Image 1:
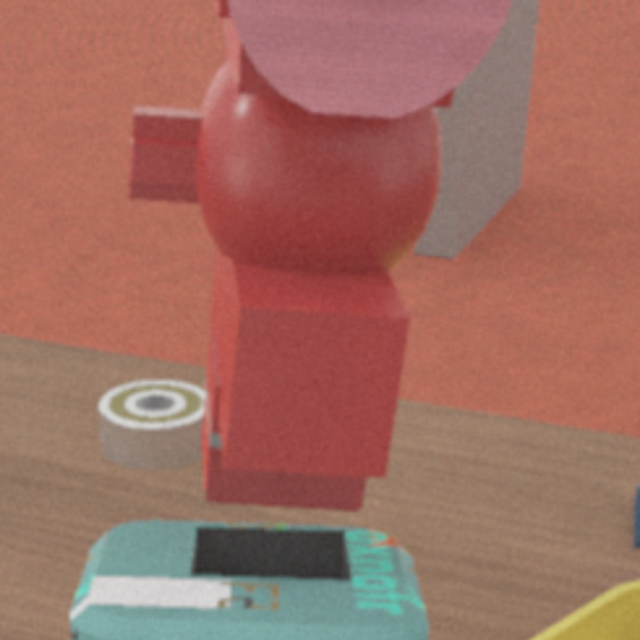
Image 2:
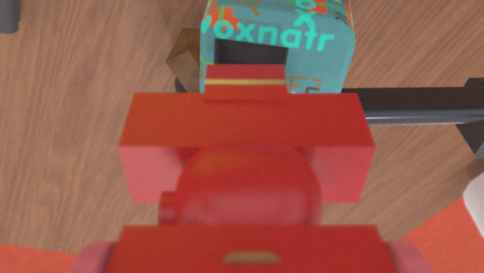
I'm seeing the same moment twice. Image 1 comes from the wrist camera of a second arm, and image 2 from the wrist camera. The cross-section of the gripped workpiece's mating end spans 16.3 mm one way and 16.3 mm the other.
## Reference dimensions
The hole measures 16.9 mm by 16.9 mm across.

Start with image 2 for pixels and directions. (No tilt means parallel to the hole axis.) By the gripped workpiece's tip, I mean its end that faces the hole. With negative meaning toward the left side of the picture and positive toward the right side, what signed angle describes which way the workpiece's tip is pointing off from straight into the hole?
-6°
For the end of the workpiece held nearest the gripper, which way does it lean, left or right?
right
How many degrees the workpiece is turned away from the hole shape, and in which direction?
4° counterclockwise
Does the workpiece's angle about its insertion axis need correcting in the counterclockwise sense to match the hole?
No.
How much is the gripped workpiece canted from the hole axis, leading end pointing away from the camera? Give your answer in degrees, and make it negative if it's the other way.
4
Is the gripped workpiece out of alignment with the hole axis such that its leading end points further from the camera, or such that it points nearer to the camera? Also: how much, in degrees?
further, 4°
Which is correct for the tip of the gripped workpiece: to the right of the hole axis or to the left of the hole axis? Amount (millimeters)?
0 mm
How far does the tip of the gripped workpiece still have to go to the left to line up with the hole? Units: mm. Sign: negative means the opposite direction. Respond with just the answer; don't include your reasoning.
0
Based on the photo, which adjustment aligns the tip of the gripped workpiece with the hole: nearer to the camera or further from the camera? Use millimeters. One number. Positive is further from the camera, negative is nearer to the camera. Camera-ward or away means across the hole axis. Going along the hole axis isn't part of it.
0
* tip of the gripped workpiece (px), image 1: (277, 478)
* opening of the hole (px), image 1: (270, 552)
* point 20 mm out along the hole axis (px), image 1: (278, 370)
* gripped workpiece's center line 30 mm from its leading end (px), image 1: (310, 195)
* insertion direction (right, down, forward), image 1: [-0.01, 0.92, 0.39]
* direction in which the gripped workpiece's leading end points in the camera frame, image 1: [-0.06, 0.87, 0.49]
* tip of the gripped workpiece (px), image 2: (244, 93)
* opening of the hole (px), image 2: (248, 72)
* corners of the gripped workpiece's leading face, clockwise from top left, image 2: (208, 64), (281, 64), (276, 120), (211, 120)
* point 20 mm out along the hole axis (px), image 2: (239, 131)
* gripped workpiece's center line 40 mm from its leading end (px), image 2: (248, 249)
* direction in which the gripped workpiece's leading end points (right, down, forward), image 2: [-0.01, -0.67, 0.74]
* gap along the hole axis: 8 mm
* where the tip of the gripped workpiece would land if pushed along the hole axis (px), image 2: (248, 71)
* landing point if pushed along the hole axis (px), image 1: (274, 552)
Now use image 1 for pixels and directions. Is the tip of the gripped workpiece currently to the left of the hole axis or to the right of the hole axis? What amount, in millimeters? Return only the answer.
0 mm
